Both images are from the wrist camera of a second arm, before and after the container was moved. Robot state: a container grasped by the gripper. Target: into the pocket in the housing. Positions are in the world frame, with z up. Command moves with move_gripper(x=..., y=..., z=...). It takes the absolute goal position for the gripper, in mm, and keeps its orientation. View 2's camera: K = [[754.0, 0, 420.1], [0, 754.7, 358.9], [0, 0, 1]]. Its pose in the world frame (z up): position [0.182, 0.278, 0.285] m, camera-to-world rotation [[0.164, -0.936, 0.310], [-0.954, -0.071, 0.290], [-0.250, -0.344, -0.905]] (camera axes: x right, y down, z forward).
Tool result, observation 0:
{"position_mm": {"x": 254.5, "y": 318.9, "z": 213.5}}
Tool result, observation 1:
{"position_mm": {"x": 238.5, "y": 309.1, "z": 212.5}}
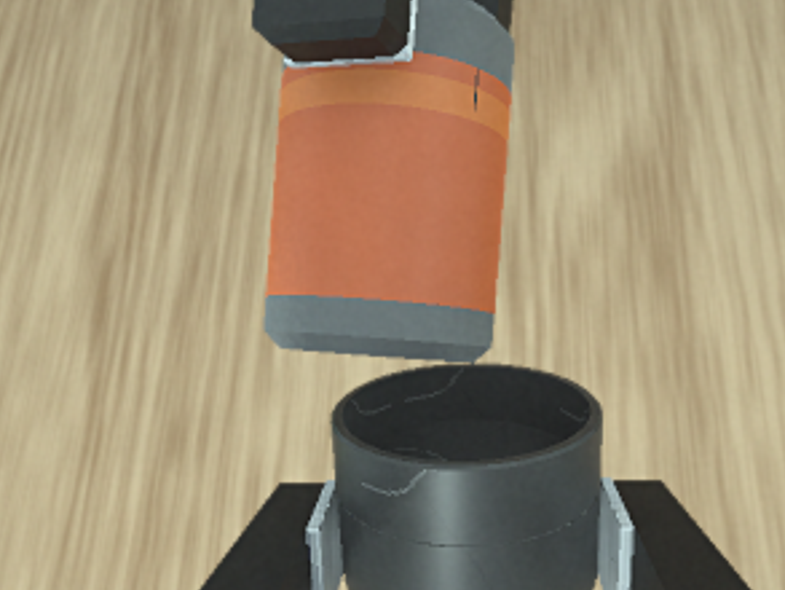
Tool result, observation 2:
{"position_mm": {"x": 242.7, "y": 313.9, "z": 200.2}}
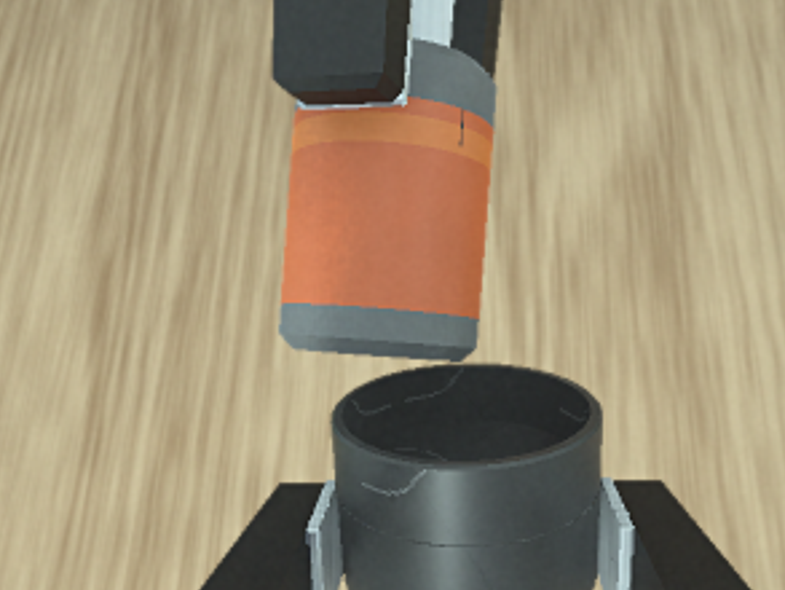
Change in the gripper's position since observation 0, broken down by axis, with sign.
{"x": -11.8, "y": -5.0, "z": -13.3}
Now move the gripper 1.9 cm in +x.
move_gripper(x=261.7, y=313.9, z=200.2)
